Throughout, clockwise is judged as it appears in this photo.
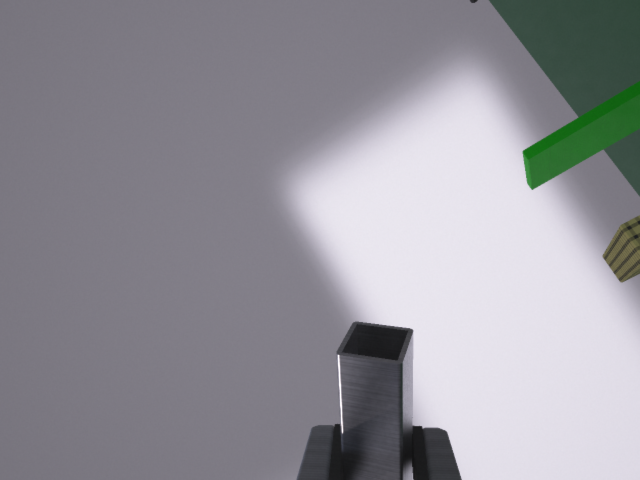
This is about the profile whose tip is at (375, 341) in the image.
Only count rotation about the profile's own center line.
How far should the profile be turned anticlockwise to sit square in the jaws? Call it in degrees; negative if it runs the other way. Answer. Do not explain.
13.7
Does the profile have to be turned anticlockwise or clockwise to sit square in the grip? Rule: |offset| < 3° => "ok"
Anticlockwise
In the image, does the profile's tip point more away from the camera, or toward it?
Toward
